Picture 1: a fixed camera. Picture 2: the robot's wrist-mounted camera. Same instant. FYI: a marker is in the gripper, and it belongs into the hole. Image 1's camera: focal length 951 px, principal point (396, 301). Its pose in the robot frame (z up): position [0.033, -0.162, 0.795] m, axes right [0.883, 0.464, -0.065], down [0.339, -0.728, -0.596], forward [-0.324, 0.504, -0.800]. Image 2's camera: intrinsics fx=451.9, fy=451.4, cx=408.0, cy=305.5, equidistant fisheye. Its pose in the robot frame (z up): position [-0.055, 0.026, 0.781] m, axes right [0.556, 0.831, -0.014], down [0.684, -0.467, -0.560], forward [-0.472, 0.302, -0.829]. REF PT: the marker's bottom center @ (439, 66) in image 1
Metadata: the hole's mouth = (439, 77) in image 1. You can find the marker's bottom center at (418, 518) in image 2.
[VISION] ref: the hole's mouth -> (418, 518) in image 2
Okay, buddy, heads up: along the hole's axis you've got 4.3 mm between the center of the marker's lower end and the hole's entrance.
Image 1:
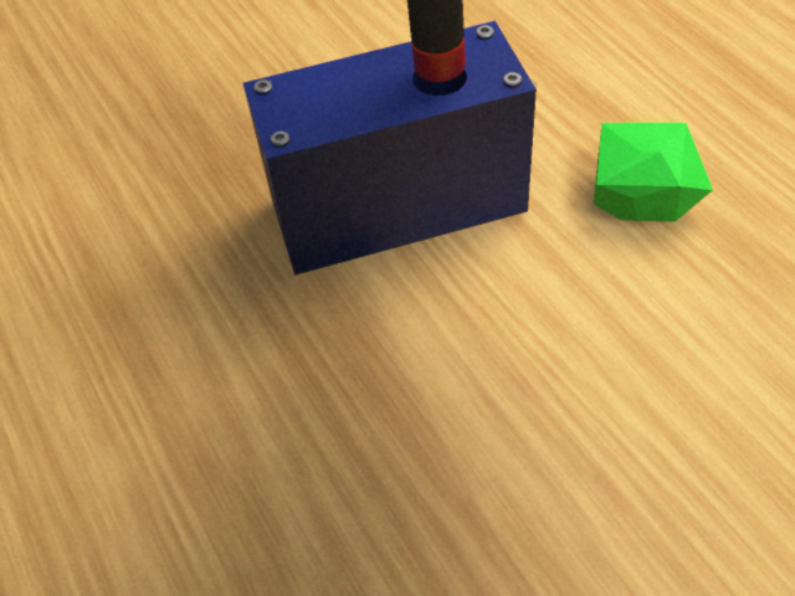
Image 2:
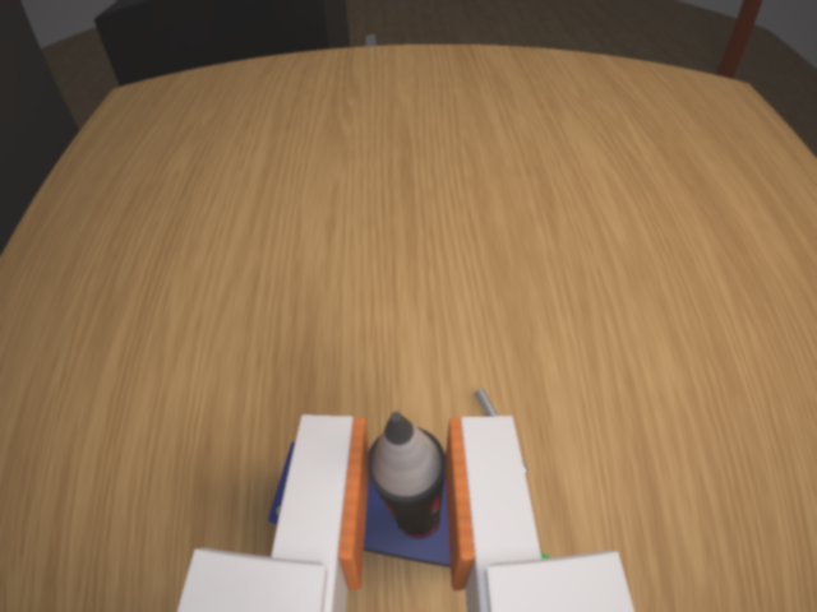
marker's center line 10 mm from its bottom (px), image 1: (437, 39)
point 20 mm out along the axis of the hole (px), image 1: (437, 22)
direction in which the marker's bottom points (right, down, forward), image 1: [0.10, 0.58, 0.81]
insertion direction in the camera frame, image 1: [0.06, 0.60, 0.80]
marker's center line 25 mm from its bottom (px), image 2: (416, 508)
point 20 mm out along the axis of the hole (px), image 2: (419, 511)
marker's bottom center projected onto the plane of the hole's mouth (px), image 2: (418, 519)
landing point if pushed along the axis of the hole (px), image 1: (440, 77)
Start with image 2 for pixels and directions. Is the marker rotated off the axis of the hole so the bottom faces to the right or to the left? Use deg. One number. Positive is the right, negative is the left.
2
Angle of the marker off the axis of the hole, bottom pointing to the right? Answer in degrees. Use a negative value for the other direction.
2
